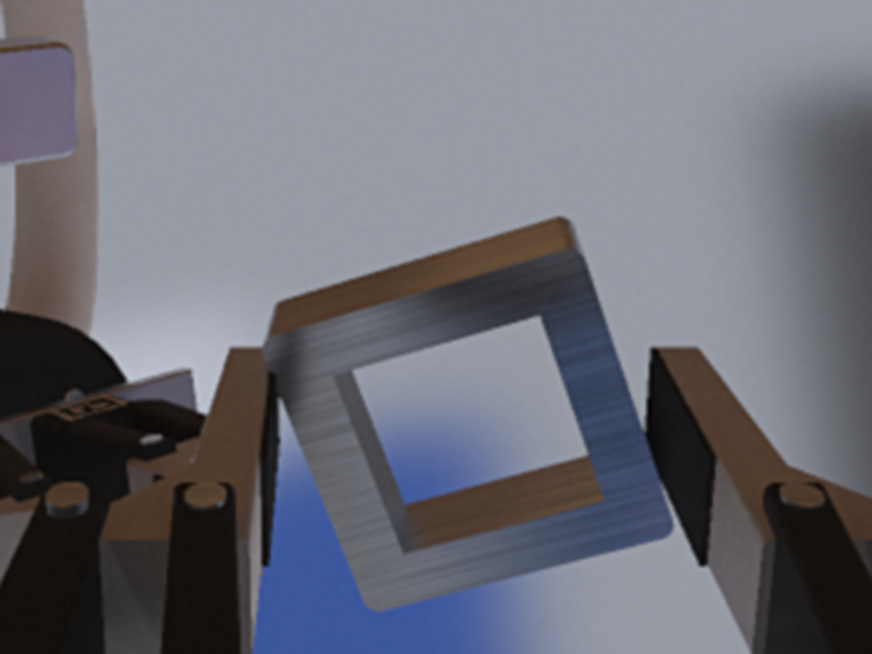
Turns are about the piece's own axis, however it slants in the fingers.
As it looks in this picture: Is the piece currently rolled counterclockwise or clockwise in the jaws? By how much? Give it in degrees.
counterclockwise, 20 degrees
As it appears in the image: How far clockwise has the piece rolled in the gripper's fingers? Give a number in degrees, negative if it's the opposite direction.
-20
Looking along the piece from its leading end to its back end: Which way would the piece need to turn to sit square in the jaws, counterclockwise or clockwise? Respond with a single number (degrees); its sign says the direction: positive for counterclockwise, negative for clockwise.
20
